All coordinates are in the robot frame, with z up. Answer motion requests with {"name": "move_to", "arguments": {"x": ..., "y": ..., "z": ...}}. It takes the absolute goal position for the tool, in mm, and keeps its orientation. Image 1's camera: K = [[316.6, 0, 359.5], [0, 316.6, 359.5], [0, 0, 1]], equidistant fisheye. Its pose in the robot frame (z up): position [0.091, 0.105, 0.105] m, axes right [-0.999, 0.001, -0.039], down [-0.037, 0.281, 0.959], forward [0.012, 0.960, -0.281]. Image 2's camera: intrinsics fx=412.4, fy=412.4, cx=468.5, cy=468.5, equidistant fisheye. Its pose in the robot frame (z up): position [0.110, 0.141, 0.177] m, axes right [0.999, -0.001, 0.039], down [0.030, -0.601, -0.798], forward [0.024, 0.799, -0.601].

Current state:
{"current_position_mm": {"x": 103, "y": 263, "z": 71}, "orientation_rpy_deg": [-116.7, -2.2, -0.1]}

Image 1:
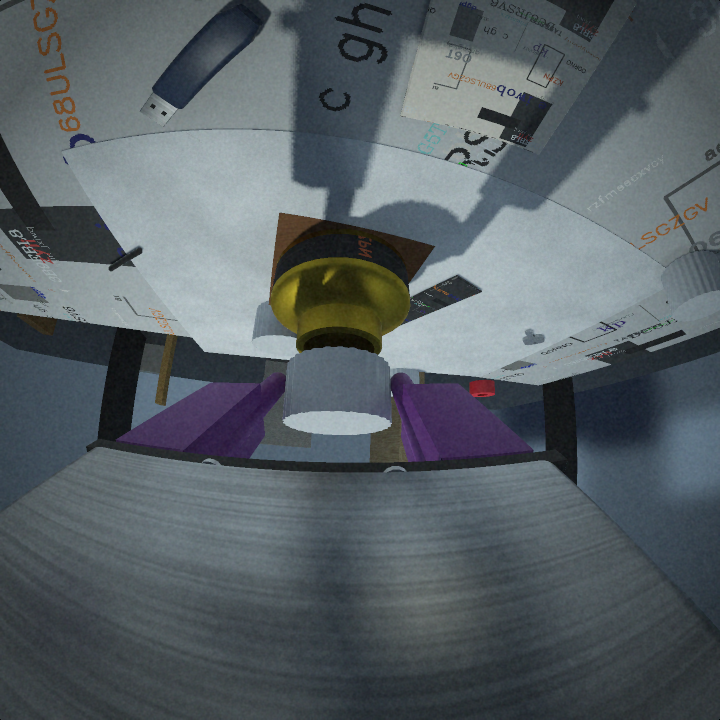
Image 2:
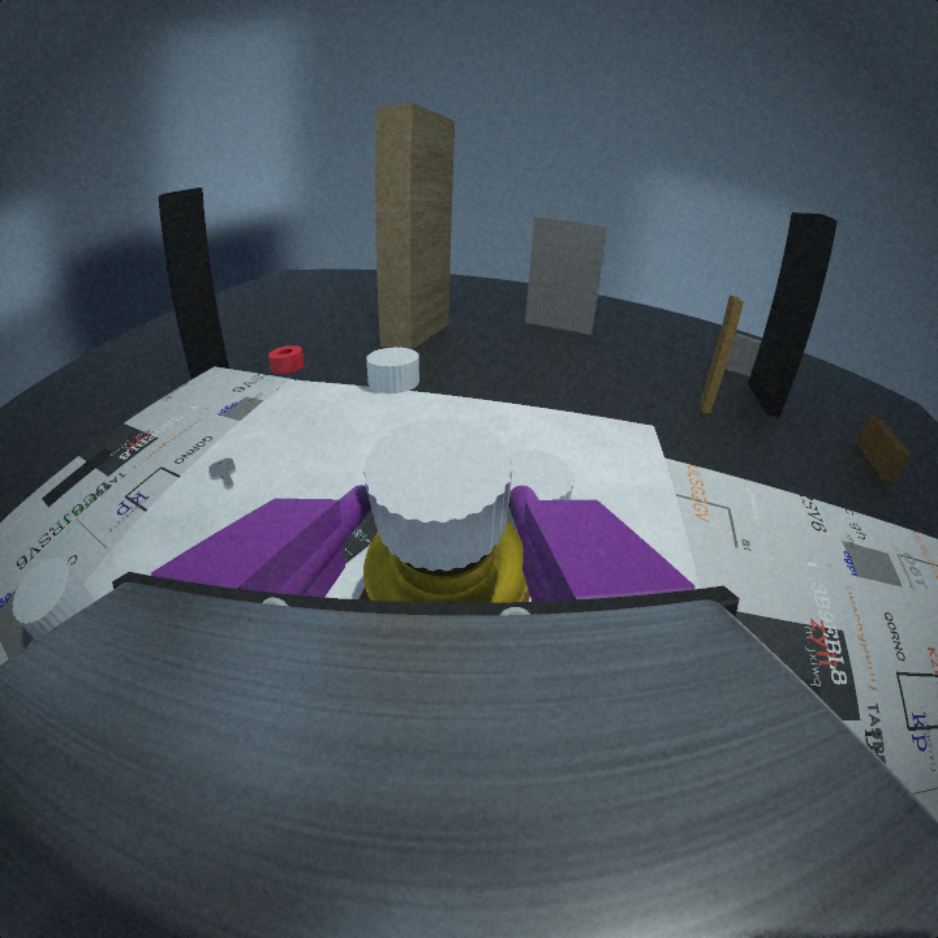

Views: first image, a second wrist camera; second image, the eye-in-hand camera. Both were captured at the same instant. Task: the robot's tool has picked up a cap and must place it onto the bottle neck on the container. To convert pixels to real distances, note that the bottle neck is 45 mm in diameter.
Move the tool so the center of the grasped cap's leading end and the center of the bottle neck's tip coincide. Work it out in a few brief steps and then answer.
Now at {"x": 103, "y": 263, "z": 71}
Move by {"x": 1, "y": 2, "z": -11}
x: 103 + 1 = 104
y: 263 + 2 = 265
z: 71 - 11 = 60
Answer: {"name": "move_to", "arguments": {"x": 104, "y": 265, "z": 60}}
